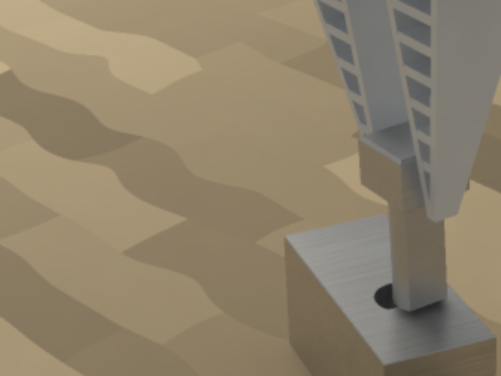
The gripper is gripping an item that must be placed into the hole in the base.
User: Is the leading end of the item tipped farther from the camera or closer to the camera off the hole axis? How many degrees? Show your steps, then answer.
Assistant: If it were straight, the item would be seen about 58° from end-on
It's seen about 60° from end-on
Its top leans 60 - 58 = 2° farther from the camera, so its leading end points closer to the camera
Final answer: closer, 2°
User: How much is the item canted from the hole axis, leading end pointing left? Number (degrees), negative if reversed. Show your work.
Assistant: Leading end at (420, 298)
50 mm back along its center line: (412, 149)
If it were straight, that would be at (419, 151)
The difference has a component of 6.3 px left
At about 3.47 px/mm, that's 6.3 / 3.47 = 1.8 mm
Its top leans asin(1.8 / 50) = 2° that way, so its leading end points right
Final answer: -2
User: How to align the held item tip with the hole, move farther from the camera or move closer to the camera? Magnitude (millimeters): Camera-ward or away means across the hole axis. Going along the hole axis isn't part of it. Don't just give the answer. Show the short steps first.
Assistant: Leading end at (420, 298), hole at (402, 296)
Gap along the axis ≈ 1.4 mm
Pushed straight in, it lands at (420, 302)
Its miss has a component of 5.7 px closer to the camera
Scale that way ≈ 1.73 px/mm
Offset = 5.7 / 1.73 = 3.3 mm
Final answer: farther, 3.3 mm
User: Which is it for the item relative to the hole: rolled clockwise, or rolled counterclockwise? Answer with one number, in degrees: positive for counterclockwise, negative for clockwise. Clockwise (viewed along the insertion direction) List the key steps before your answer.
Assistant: Across its leading end, its midline runs from (397, 306) to (442, 290)
Matched to the hole, that would run from (395, 304) to (444, 291)
So it's rolled about 9° counterclockwise
Final answer: 9
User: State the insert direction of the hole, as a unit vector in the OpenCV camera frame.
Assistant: [0.06, 0.87, 0.49]
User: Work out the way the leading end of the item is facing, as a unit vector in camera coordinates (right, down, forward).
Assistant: [0.09, 0.88, 0.46]
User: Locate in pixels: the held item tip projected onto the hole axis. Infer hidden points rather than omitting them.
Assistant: (402, 292)
